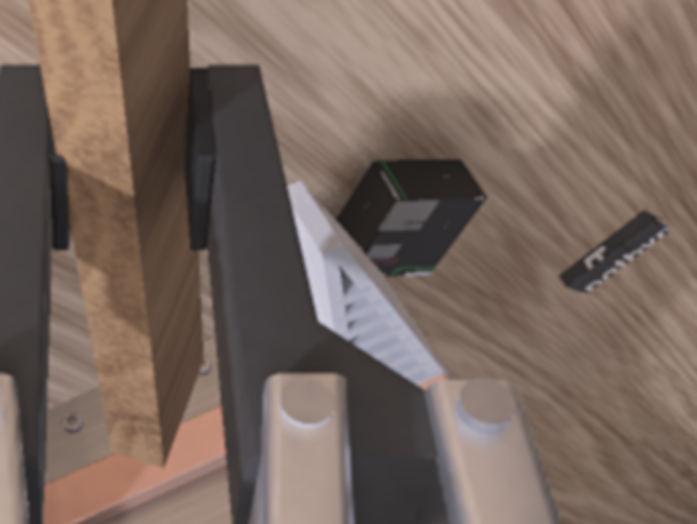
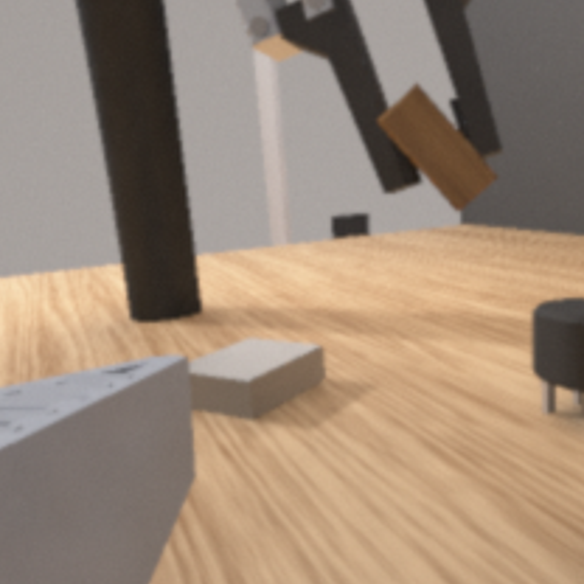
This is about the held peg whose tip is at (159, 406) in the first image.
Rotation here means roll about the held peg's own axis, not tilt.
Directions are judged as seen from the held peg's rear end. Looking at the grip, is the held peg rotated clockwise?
yes
